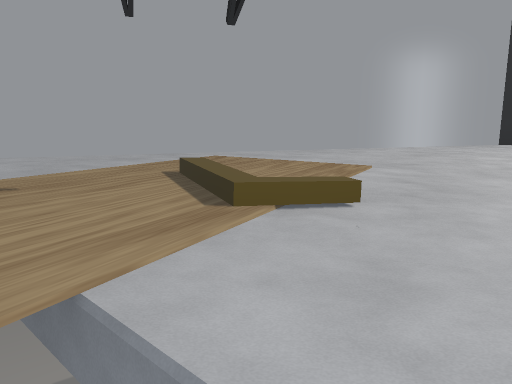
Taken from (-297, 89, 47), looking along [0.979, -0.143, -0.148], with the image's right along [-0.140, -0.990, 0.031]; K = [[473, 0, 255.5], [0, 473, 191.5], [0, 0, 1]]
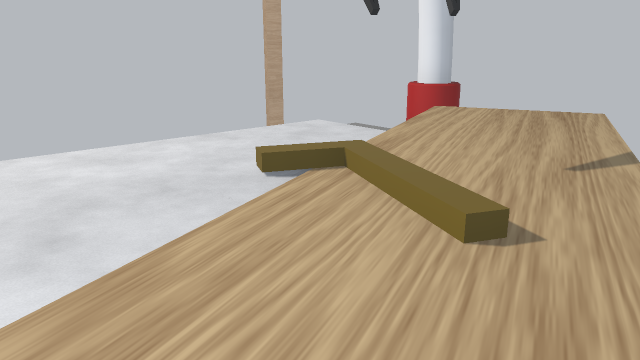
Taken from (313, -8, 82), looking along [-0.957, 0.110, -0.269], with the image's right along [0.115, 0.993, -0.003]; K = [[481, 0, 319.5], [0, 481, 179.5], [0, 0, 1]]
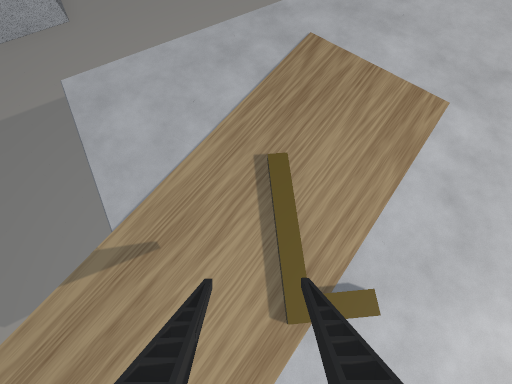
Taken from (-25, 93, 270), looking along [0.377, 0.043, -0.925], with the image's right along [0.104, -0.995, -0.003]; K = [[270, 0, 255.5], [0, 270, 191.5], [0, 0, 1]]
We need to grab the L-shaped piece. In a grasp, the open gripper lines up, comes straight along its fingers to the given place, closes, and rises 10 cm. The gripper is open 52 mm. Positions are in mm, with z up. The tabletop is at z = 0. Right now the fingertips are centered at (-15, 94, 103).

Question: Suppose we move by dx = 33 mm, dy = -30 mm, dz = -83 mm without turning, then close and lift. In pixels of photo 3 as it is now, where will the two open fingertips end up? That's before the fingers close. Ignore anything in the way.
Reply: (264, 254) and (321, 254)

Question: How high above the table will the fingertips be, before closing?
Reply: 20 mm

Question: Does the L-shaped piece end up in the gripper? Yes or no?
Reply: No
